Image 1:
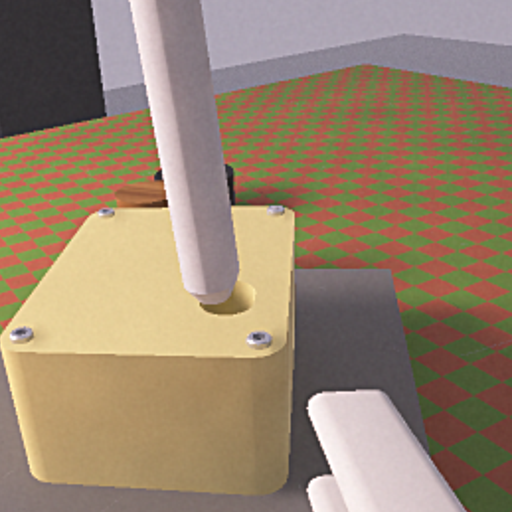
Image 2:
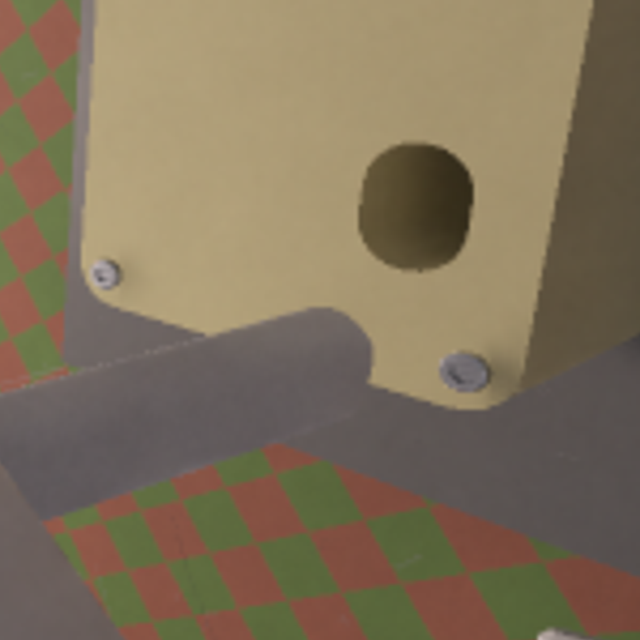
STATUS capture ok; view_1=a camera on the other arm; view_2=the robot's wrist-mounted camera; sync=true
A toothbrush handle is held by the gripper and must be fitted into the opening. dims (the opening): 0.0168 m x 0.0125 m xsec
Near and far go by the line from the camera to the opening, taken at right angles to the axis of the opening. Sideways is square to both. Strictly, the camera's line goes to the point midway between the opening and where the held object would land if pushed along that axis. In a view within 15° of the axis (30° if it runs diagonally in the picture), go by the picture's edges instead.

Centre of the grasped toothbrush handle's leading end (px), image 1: [215, 293]
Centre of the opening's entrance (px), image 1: [227, 297]
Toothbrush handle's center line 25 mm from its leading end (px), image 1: [195, 175]
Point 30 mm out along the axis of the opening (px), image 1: [220, 172]
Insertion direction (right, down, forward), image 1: [0.08, 0.88, 0.47]
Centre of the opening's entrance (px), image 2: [413, 207]
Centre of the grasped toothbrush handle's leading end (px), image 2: [346, 357]
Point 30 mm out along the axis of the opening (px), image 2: [269, 251]
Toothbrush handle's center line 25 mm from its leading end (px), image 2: [205, 400]
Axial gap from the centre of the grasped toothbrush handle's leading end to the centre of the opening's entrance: 11 mm
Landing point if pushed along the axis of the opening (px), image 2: [392, 338]
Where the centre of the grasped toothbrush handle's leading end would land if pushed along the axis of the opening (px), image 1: [218, 338]
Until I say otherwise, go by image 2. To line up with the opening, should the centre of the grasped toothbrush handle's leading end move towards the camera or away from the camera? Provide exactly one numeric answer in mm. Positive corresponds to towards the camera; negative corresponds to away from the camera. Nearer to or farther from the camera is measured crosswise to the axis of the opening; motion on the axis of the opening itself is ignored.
10
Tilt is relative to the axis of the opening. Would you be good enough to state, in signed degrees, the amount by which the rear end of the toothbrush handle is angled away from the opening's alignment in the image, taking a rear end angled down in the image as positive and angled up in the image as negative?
-3°
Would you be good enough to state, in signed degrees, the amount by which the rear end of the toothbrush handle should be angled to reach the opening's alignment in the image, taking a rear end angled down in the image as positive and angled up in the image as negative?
+3°
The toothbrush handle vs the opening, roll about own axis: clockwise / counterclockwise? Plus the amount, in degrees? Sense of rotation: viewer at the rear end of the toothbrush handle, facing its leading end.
1 deg clockwise
